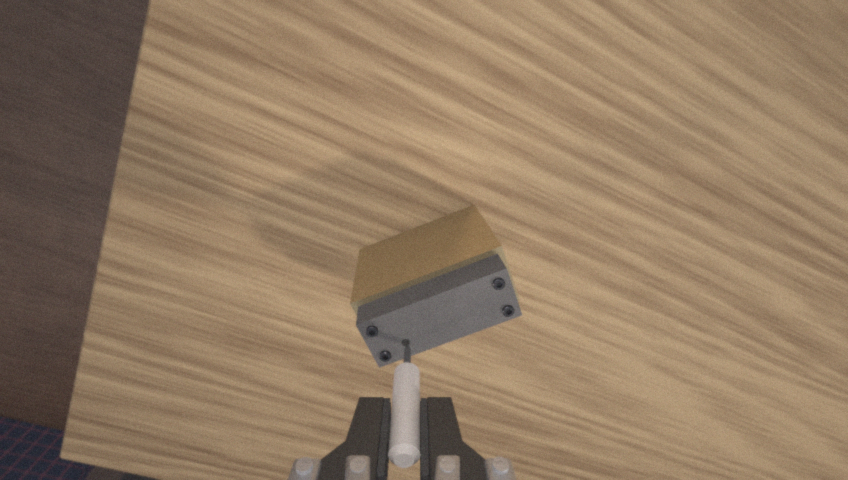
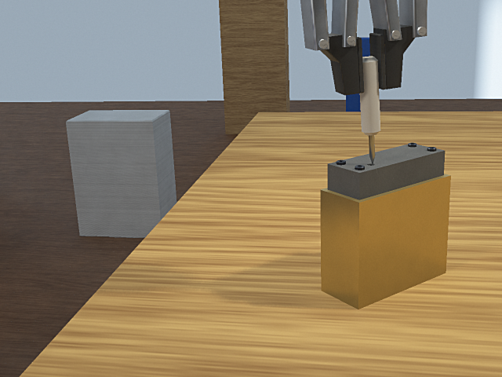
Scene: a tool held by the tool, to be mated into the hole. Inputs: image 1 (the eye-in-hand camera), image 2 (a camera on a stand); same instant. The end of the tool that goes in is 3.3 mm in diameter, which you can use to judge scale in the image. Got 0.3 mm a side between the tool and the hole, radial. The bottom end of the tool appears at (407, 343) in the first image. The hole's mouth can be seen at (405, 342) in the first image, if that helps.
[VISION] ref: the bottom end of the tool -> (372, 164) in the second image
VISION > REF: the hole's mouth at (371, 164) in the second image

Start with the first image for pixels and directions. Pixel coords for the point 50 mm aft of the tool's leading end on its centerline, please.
(404, 434)
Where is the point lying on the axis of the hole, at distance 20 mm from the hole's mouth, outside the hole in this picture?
(407, 373)
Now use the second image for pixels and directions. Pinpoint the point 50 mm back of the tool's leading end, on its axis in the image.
(368, 75)
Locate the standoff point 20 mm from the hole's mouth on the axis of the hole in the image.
(371, 129)
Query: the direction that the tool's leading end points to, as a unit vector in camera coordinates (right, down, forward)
[0.10, 0.95, 0.31]
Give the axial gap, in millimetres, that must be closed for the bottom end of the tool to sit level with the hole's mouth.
0 mm
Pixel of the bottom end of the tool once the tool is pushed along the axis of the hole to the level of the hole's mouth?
(372, 164)
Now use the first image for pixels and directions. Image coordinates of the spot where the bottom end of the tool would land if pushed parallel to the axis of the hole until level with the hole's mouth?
(407, 343)
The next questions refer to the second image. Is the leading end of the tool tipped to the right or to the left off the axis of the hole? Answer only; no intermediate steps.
Right
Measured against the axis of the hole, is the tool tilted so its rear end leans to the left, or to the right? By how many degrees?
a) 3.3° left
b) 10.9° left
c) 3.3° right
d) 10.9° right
a
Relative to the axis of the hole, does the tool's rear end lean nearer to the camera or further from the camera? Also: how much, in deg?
Nearer, 1.4°
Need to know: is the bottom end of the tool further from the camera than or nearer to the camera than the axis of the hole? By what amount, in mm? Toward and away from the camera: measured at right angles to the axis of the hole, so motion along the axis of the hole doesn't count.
0 mm
